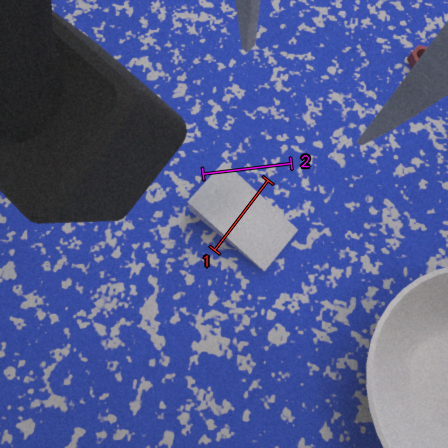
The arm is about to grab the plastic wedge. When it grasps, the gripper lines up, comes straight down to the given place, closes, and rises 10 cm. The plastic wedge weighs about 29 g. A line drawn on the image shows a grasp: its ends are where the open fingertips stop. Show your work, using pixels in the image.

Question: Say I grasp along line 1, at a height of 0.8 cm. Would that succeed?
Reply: Open fingertips: (214, 250) and (268, 180)
Way in: clear.
The fingers overlap it by 0.5 cm from their tips.
Width at the pads: 3.8 cm
Once gripped, the pads press on it head-on.
Weight: about 29 g
Center of mass: (234, 210), 0.6 cm horizontally from the middle of where it's gripped
The pads can hold that.
Answer: Yes
